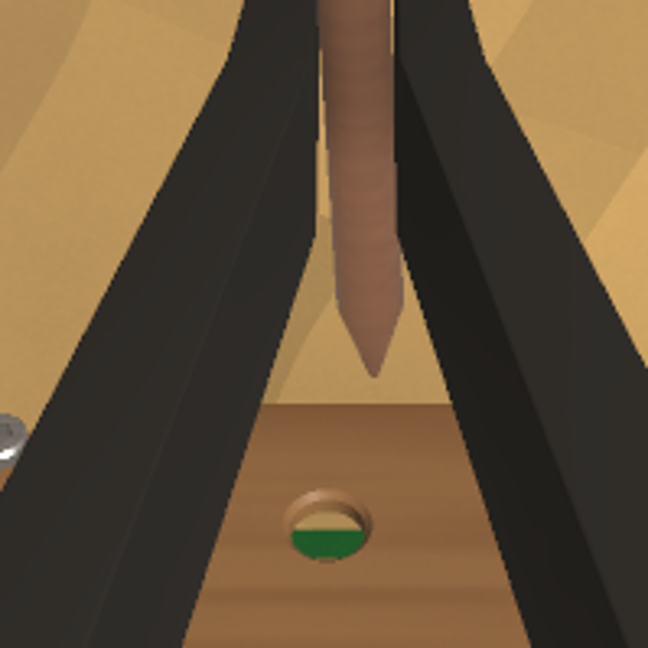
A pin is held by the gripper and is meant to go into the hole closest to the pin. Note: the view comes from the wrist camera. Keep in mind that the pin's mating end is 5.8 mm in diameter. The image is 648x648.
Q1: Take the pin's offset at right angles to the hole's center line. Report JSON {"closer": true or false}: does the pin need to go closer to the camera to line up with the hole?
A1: {"closer": false}

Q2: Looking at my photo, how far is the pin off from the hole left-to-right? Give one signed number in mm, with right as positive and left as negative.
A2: +4.2 mm

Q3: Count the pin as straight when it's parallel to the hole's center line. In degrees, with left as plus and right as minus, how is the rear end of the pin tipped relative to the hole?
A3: +2°
